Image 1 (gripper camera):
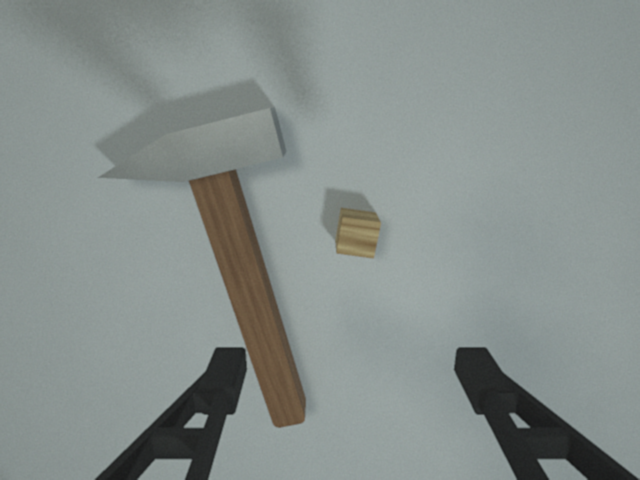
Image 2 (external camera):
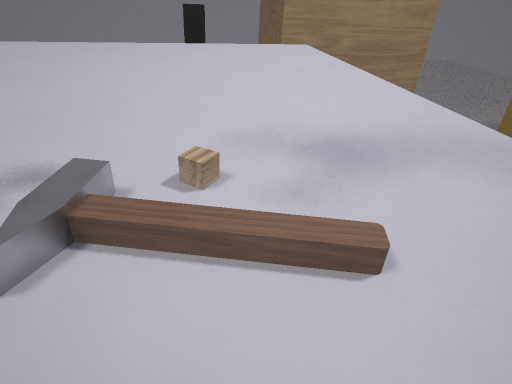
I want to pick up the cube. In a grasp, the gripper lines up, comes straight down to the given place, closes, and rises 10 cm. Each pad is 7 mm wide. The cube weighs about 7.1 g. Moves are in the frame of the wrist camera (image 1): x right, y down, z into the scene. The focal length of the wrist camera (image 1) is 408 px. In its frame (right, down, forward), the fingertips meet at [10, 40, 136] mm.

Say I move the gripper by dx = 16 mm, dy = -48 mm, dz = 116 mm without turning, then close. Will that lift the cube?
Yes.

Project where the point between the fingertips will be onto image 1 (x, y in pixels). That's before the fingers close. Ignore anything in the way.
[362, 226]

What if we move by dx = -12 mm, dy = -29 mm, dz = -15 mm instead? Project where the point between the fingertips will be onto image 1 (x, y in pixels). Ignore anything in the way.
[313, 274]

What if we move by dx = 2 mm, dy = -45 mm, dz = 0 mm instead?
[358, 222]
